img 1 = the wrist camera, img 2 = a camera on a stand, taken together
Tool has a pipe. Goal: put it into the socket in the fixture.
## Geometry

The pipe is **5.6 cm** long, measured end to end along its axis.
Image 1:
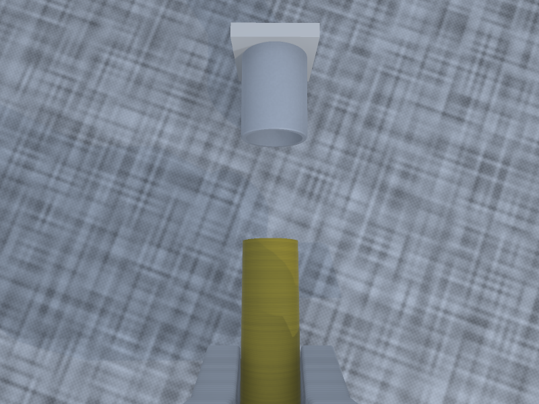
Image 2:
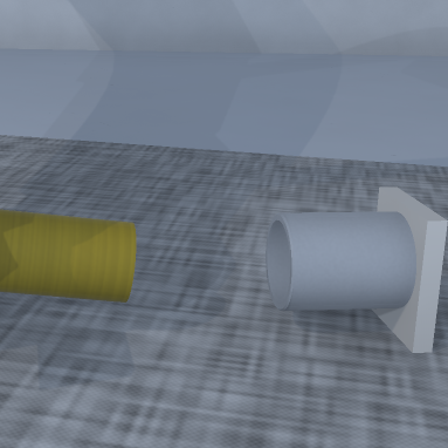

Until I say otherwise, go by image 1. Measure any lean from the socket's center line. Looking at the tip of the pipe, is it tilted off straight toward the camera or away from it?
Away

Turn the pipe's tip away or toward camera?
toward

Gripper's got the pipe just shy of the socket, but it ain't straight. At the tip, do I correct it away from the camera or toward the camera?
Toward

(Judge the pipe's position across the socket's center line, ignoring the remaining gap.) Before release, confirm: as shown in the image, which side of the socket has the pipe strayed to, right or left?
Left

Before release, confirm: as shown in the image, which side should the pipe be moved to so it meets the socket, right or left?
Right

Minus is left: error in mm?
-1 mm
